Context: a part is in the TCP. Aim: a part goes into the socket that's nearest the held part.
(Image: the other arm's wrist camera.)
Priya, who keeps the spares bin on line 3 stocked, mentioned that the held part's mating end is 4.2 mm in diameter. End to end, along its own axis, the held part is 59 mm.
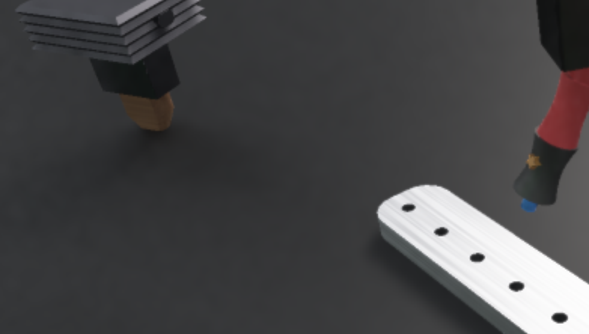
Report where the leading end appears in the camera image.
[527, 208]
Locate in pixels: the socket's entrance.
[516, 286]
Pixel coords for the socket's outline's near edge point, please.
[516, 291]
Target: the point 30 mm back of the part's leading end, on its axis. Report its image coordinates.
[570, 107]
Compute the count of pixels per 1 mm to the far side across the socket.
2.2
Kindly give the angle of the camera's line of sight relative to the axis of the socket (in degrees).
50°
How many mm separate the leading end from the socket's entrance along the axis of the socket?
27 mm
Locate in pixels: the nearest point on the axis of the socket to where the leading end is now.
[515, 209]
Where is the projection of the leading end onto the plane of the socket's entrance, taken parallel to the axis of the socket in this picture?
[528, 285]
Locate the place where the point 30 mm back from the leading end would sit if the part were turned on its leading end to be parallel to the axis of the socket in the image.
[527, 105]
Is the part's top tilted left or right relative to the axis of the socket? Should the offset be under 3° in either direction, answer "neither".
right
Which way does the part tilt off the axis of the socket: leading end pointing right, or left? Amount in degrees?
left, 21°
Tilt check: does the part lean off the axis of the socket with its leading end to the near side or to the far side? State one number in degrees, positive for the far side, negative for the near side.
-5
